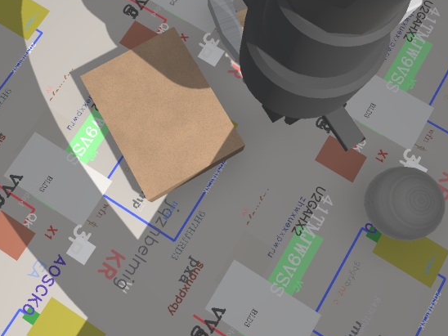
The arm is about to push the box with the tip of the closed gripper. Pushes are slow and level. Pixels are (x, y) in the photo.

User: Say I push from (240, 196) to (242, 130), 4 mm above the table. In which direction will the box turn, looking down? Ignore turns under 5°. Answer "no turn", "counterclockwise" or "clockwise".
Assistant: counterclockwise
